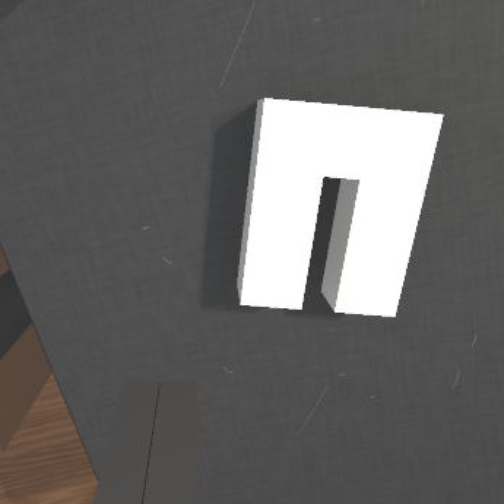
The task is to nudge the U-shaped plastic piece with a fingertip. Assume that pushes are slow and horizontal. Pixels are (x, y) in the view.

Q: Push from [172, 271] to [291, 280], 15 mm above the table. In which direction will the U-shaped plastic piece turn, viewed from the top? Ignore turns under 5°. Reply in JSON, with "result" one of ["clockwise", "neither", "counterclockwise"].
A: {"result": "counterclockwise"}

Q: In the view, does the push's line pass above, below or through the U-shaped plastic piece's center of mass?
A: Below it

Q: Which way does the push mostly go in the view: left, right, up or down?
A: right
